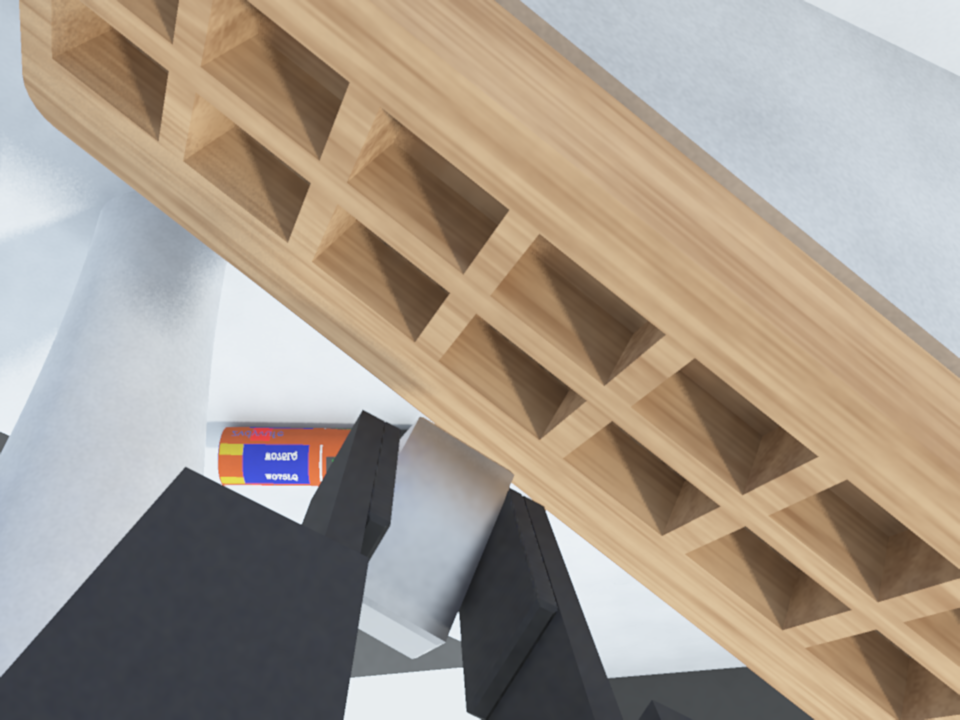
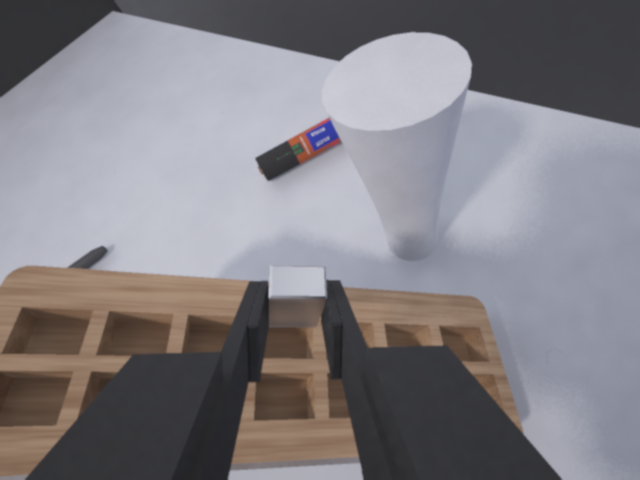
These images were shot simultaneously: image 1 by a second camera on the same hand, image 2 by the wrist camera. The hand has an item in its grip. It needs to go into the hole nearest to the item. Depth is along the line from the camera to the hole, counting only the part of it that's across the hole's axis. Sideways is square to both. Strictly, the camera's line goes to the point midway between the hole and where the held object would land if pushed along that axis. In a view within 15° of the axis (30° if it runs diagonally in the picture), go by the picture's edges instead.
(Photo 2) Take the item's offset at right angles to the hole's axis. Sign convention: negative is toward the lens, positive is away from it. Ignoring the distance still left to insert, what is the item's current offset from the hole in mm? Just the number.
3.5

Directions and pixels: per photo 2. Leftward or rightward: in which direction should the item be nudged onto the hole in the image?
Rightward

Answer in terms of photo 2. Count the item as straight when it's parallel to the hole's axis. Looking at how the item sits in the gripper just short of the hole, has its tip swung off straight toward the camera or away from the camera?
Its tip has swung 3.8° away from the camera.

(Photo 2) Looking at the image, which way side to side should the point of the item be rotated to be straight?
Left

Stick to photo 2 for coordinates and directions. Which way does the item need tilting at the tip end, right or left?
Left

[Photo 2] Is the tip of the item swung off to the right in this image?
Yes.
